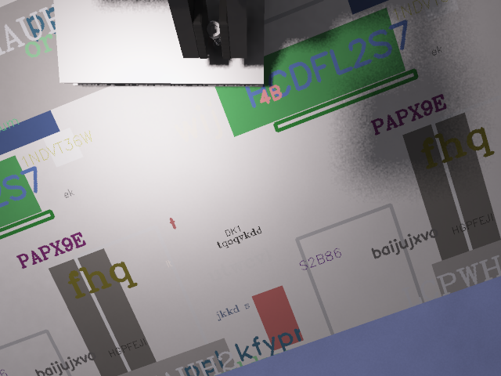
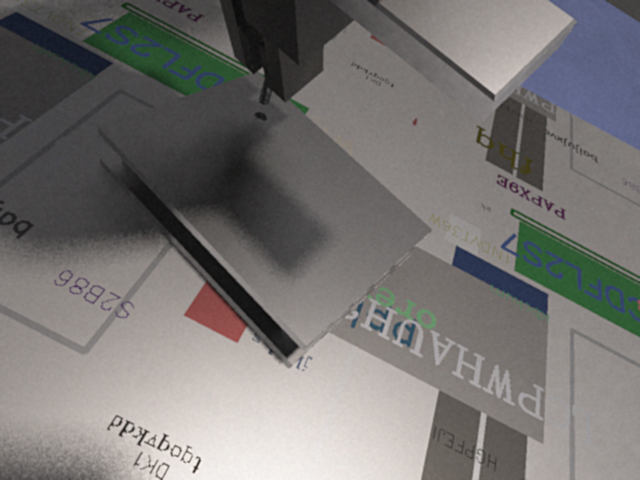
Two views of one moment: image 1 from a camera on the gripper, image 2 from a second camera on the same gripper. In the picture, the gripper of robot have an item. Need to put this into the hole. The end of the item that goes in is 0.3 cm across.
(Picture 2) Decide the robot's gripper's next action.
It's lined up and straight, so guide it straight in.
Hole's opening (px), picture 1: (218, 44)
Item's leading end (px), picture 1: (218, 40)
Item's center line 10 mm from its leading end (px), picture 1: (216, 34)
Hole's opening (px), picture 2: (260, 116)
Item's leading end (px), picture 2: (263, 101)
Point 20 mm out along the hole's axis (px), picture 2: (278, 54)
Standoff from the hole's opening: 5 mm
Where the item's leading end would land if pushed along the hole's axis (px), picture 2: (259, 116)
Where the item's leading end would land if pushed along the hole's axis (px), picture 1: (219, 43)
